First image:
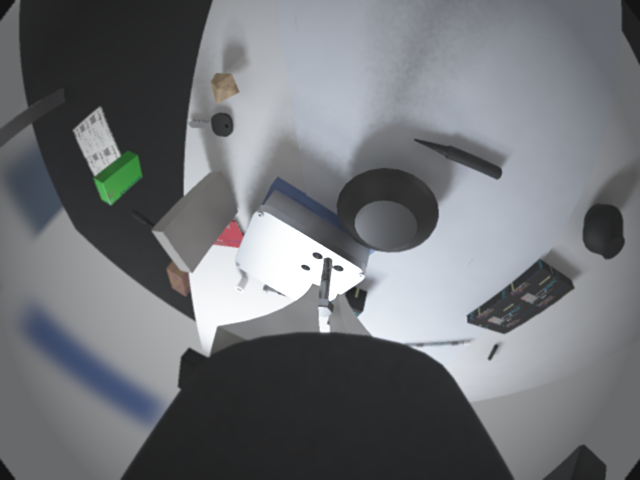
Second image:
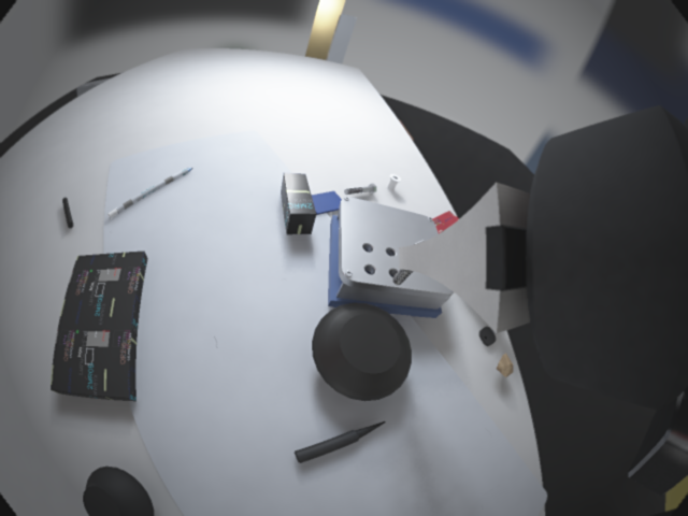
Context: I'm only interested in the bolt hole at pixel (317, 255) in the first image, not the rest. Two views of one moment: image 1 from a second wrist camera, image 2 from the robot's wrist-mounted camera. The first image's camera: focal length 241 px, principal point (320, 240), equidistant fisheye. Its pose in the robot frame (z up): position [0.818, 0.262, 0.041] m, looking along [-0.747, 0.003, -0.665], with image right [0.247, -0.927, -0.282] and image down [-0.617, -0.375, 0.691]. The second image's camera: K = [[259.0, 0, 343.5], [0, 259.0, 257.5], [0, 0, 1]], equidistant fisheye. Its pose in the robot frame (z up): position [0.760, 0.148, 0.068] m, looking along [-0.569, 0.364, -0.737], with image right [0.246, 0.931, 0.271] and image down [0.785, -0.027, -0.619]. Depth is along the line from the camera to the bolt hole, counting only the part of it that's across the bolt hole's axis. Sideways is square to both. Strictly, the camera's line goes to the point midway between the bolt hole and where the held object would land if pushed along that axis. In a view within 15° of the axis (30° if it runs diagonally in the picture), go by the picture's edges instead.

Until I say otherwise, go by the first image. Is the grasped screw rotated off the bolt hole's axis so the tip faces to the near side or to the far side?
Far side

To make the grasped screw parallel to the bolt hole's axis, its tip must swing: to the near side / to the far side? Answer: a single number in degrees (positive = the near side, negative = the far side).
+10

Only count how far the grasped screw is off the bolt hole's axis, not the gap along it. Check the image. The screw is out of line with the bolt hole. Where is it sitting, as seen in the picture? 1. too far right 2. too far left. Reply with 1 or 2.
1

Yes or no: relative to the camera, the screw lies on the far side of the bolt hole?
No

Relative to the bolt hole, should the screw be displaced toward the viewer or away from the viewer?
Away from the viewer
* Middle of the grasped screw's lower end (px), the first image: (328, 260)
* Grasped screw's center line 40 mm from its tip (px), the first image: (322, 303)
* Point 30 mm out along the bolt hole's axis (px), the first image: (305, 285)
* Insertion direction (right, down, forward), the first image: [0.28, -0.69, 0.67]
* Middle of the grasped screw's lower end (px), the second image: (397, 280)
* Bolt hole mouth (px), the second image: (394, 273)
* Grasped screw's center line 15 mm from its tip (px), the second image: (405, 272)
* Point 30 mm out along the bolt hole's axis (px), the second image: (411, 249)
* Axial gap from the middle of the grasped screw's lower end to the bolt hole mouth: 10.6 mm
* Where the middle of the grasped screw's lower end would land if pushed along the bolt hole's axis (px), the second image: (391, 288)
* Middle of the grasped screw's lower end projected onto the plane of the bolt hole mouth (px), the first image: (331, 250)
